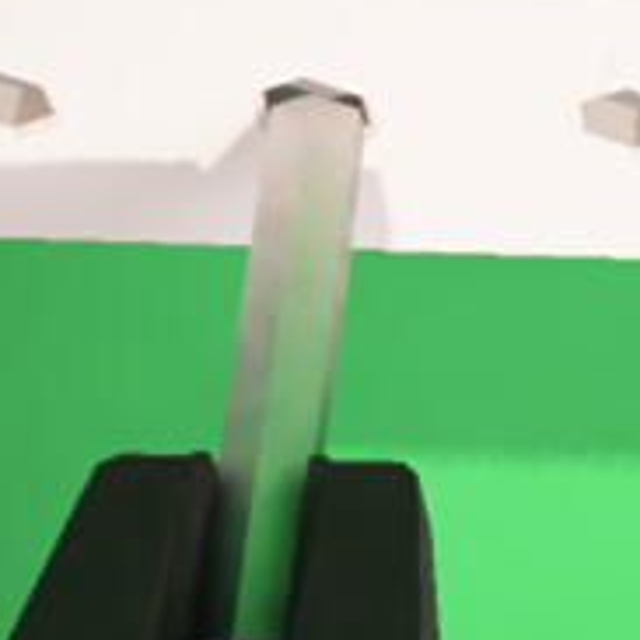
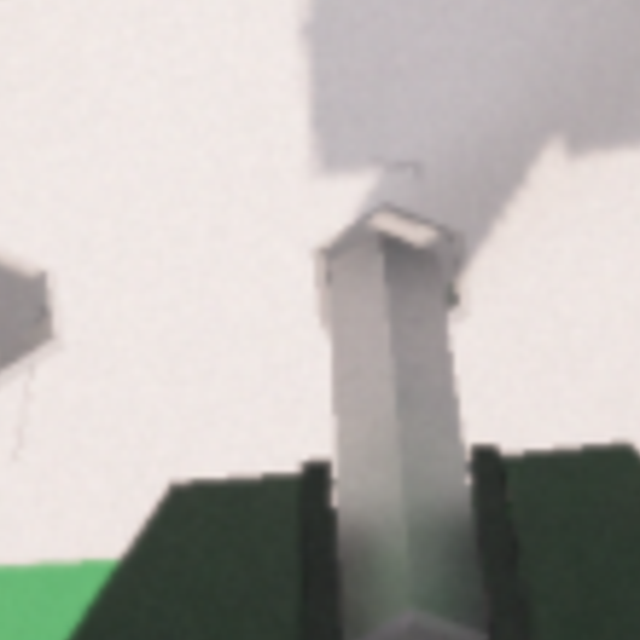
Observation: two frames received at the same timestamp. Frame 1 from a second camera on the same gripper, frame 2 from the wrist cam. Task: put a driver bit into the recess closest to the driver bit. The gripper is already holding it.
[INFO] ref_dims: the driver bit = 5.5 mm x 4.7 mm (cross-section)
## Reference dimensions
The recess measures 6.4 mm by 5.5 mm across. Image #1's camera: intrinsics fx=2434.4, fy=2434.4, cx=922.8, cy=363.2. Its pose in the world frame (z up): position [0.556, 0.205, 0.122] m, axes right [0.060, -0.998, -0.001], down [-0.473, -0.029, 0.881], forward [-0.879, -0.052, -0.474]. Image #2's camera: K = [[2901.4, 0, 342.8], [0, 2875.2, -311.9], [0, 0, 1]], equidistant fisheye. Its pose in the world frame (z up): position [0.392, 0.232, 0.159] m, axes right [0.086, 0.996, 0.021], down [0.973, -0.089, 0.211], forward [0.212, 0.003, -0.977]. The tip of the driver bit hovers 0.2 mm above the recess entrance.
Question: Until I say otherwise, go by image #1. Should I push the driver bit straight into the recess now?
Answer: Yes. It's lined up and straight, so guide it straight in.
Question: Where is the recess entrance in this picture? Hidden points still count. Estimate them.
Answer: (315, 115)
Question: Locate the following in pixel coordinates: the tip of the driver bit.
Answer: (319, 117)
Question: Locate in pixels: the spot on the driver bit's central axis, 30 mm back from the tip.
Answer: (248, 622)
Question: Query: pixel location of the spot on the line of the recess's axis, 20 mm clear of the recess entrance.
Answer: (268, 438)
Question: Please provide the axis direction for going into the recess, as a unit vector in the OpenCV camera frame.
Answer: [0.00, -0.88, 0.47]
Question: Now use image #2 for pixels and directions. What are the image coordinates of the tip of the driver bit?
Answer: (385, 284)
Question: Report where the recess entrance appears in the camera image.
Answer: (392, 282)
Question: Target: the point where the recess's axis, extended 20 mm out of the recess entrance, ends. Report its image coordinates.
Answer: (412, 503)
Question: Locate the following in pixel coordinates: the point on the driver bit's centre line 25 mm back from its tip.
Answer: (410, 575)
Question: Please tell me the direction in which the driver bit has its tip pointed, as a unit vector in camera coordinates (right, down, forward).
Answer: [-0.02, -0.21, 0.98]
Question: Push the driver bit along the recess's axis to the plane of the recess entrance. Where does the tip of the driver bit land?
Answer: (385, 283)
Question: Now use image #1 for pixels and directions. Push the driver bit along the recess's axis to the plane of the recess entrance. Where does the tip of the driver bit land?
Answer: (320, 114)
